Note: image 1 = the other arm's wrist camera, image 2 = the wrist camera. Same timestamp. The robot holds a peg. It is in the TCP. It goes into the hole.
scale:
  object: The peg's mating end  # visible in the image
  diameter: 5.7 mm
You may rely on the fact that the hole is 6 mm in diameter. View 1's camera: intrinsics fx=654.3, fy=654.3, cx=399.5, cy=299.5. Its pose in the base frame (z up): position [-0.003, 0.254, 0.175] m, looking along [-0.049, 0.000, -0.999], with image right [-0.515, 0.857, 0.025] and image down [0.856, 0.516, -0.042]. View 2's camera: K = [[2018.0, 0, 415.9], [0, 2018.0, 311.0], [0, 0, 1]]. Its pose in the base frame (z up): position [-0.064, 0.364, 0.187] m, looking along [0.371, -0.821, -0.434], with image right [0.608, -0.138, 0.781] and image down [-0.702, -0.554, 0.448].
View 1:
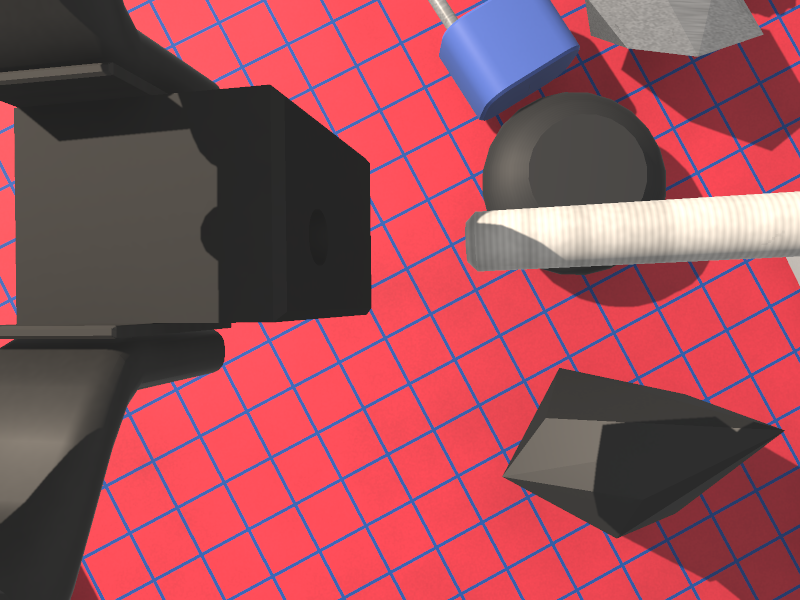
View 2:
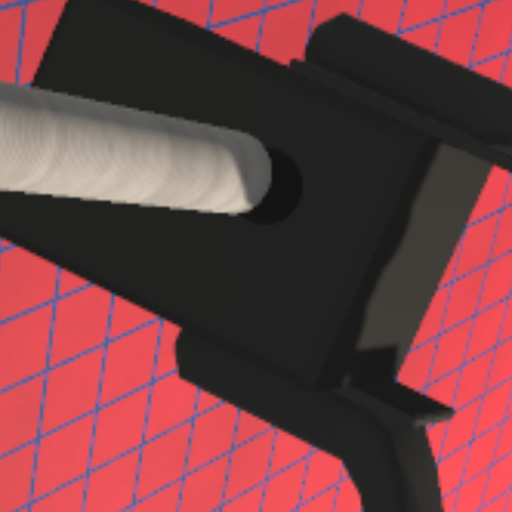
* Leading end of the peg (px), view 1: [466, 242]
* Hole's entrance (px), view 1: [318, 237]
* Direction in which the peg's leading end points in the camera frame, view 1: [-0.98, 0.04, 0.17]
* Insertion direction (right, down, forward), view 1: [-0.98, 0.01, 0.22]
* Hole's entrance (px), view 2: [265, 186]
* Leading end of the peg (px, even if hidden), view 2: [237, 173]
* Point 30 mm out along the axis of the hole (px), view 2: [120, 159]
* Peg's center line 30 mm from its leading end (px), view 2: [36, 141]
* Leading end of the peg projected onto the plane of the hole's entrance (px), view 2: [303, 186]
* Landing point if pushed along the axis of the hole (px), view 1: [309, 247]
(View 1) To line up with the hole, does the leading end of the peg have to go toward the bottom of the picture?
No
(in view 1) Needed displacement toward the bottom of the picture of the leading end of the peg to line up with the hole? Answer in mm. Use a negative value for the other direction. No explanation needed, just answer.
-1.0
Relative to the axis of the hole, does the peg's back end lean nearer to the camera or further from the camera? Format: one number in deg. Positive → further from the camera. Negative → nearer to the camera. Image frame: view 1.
3
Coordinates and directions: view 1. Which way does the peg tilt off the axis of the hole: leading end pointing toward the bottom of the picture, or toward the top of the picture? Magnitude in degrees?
Down, 1°
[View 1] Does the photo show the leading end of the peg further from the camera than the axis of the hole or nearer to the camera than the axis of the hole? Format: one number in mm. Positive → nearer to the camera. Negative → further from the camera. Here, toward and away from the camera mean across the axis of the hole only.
2.8
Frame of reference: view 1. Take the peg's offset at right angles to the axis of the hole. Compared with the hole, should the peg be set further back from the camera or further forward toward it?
Further back
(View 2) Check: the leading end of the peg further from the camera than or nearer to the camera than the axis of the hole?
Nearer
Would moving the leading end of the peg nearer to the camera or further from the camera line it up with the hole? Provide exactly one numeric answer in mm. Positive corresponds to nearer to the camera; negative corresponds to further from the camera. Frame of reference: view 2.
-3.0
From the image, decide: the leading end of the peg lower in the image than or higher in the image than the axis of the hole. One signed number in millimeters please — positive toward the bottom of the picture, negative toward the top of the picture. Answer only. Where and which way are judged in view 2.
-0.6
